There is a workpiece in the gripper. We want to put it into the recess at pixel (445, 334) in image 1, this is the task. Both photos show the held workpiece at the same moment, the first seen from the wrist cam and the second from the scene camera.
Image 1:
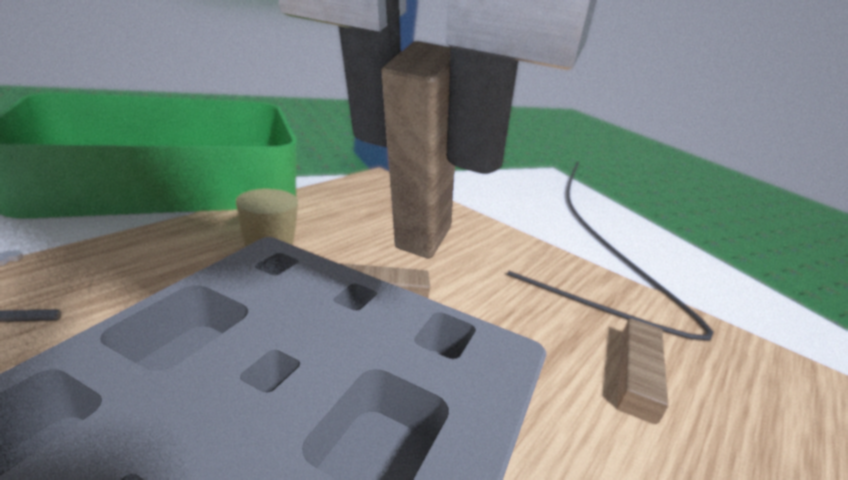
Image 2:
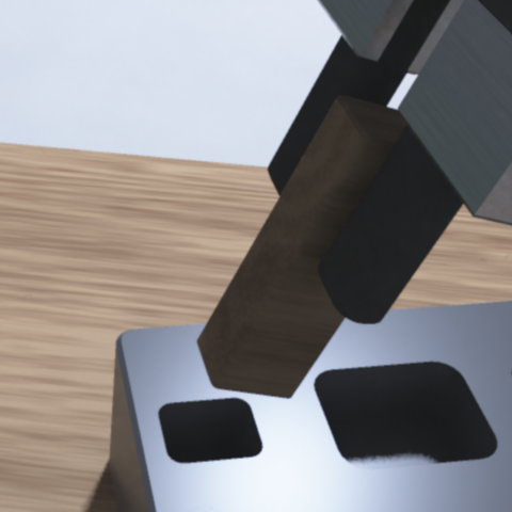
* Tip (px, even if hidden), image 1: (423, 236)
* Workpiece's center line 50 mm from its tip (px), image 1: (423, 74)
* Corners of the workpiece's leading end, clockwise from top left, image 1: (417, 215), (450, 225), (430, 259), (395, 247)
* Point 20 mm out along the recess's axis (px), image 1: (456, 283)
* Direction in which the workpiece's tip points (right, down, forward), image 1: [0.00, 0.68, 0.73]
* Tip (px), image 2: (242, 370)
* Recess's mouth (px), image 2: (209, 429)
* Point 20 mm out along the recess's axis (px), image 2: (219, 362)
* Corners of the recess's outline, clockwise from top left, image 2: (155, 403), (247, 396), (266, 456), (169, 465)
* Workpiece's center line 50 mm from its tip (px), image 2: (383, 144)
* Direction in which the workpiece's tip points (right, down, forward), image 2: [-0.35, 0.77, 0.52]
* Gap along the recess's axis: 32 mm
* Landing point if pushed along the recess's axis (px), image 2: (224, 481)
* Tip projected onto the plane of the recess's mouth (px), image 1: (410, 319)

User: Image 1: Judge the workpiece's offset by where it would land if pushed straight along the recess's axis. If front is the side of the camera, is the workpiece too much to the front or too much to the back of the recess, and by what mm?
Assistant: Too much to the back, 4 mm.

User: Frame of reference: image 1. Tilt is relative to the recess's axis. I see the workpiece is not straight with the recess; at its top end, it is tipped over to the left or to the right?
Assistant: It is tipped to the left.

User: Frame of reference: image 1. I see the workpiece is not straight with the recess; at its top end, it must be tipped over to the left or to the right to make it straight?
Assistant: It must be tipped to the right.

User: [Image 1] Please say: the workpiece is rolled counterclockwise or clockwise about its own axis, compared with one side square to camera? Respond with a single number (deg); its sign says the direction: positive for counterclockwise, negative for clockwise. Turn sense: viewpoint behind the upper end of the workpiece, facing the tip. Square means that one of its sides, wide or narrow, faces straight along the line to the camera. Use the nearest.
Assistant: -25

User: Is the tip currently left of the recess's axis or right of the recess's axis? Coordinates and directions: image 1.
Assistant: Left

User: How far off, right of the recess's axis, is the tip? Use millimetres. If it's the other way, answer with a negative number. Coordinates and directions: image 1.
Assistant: -12

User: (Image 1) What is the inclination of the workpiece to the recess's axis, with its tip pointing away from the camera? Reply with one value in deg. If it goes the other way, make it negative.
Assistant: +19

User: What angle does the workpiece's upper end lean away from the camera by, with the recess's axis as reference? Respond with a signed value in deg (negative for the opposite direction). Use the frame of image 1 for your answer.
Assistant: -19

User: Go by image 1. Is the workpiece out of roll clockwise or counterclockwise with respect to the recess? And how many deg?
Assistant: Counterclockwise, 2°

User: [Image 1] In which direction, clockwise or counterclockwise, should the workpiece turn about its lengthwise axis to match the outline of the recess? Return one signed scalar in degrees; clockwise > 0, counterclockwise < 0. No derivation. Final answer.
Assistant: +2

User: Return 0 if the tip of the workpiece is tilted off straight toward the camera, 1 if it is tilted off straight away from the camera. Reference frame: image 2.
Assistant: 0

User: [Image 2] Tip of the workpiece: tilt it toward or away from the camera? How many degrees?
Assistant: Away, 8°
